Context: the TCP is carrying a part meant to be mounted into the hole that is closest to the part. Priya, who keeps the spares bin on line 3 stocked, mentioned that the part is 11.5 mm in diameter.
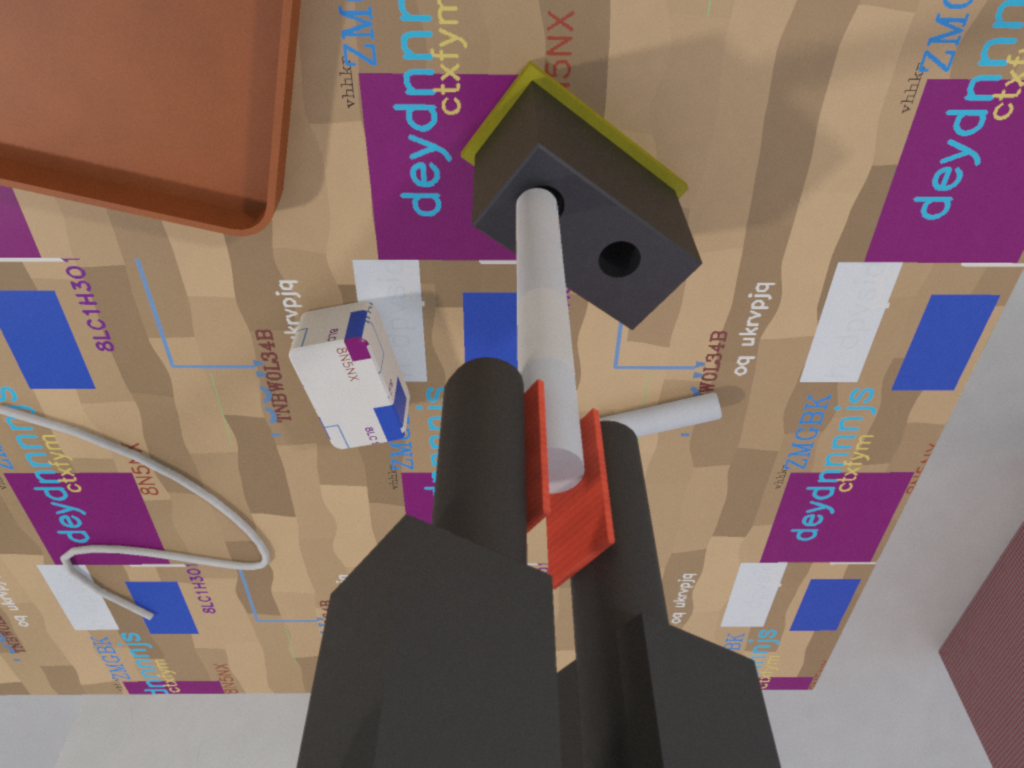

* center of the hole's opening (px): [542, 205]
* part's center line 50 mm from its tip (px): [542, 305]
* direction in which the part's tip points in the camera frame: [0.00, -0.63, 0.77]
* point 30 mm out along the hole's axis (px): [547, 261]
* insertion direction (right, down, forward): [-0.02, -0.64, 0.77]
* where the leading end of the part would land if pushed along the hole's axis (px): [536, 202]
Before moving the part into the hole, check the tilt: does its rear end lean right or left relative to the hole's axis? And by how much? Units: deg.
left, 1°
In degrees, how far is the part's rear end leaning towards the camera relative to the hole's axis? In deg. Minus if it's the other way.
+1
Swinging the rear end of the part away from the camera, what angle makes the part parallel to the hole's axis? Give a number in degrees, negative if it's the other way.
+1
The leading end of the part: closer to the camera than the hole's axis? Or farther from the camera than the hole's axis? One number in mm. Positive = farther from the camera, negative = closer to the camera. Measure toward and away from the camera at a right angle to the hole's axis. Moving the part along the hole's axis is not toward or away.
-1.3
